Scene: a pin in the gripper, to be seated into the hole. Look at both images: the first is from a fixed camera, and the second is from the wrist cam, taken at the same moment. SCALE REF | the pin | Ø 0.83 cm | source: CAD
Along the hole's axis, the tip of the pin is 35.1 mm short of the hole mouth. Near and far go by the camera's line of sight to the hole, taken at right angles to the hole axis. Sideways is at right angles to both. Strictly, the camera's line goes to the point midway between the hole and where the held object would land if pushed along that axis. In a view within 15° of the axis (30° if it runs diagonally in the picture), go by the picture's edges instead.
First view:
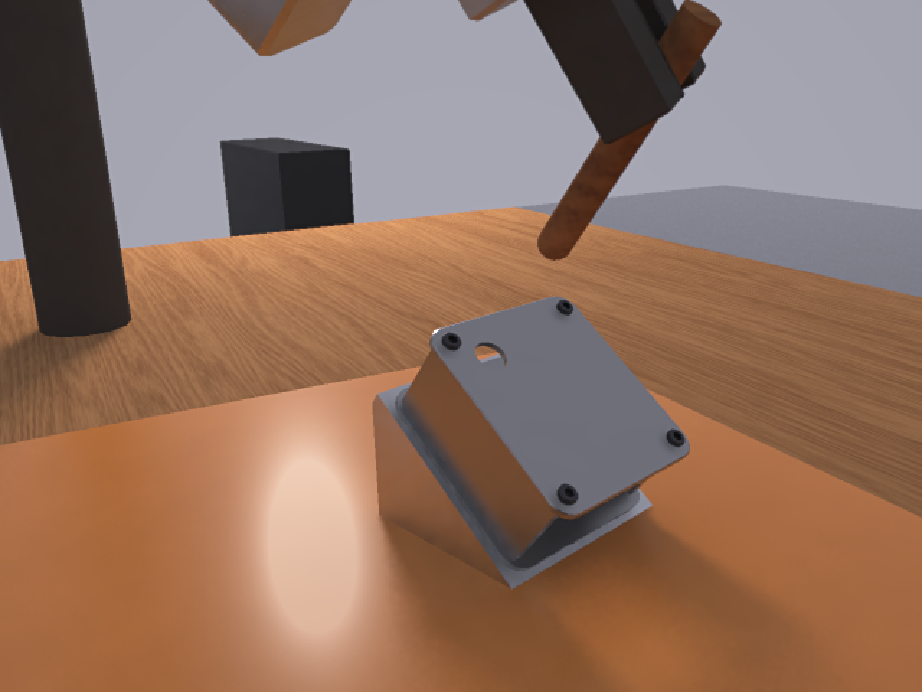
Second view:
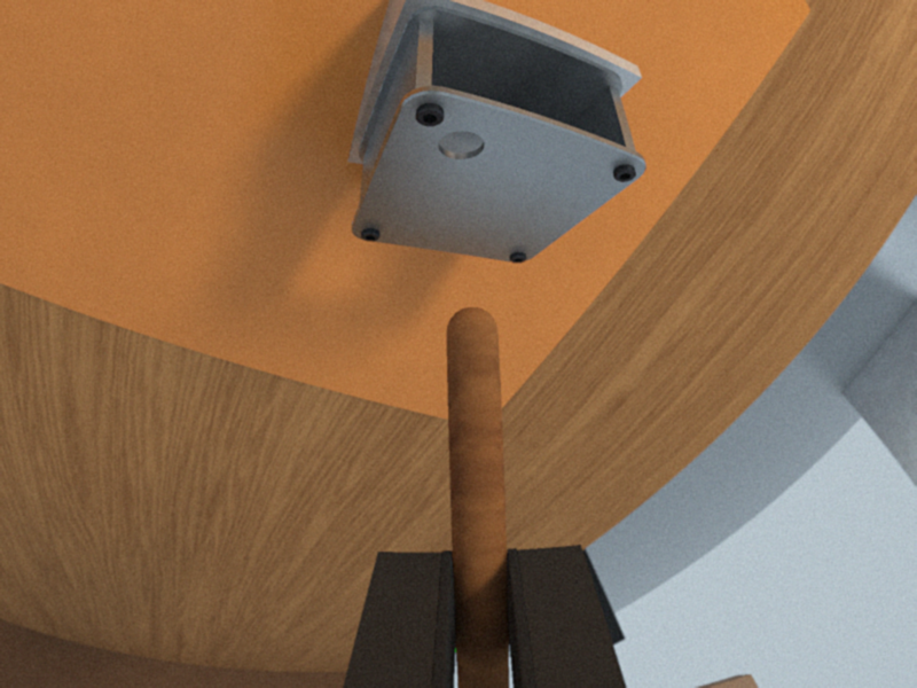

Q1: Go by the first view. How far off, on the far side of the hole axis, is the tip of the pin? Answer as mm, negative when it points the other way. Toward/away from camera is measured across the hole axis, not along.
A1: 1.0
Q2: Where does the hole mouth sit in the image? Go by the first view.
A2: (491, 355)
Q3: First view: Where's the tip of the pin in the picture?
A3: (547, 255)
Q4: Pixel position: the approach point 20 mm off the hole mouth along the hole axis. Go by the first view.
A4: (524, 304)
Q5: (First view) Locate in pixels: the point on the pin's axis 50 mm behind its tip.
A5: (663, 74)
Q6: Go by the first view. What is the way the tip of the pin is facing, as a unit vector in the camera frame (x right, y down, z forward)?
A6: [-0.39, 0.64, 0.66]
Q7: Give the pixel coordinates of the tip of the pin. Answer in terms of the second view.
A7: (471, 308)
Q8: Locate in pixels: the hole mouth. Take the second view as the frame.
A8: (461, 145)
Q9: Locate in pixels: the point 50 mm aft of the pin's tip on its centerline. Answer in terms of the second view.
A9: (481, 619)
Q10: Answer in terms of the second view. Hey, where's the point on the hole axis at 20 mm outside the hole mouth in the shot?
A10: (463, 232)
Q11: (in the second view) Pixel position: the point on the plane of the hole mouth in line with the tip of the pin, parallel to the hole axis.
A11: (465, 139)
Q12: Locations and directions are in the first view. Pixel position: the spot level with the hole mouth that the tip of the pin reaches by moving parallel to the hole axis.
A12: (486, 349)
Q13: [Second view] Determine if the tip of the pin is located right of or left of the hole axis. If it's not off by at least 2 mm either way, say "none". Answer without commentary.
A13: none
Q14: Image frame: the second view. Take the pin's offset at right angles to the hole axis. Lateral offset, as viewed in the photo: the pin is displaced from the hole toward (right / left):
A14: Right
